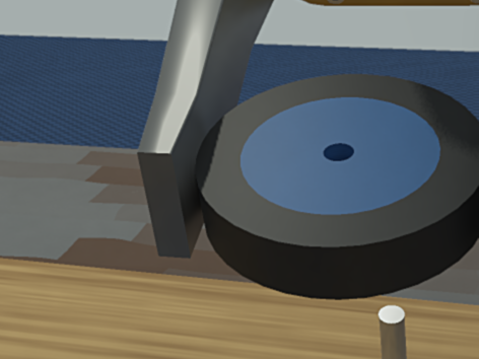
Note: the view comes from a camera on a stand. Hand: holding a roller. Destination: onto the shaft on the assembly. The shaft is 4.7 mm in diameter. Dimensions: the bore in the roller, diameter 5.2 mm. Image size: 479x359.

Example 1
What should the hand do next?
Move the roller 7.1 mm to the right and 1.6 mm toward the viewer. Then slide it straight on.

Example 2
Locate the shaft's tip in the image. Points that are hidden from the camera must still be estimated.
[391, 314]

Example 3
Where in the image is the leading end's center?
[343, 206]

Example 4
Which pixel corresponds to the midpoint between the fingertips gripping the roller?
[325, 215]

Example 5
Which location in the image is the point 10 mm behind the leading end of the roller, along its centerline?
[339, 160]

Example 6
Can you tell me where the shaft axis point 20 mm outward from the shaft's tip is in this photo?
[386, 231]

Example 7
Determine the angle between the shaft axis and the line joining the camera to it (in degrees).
46.1

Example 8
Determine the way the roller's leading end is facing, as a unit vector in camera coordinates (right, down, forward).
[0.16, 0.81, 0.57]

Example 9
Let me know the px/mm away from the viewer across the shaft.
3.8

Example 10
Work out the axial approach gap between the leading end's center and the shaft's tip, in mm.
25.0

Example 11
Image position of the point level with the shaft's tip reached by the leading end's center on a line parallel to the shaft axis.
[352, 310]
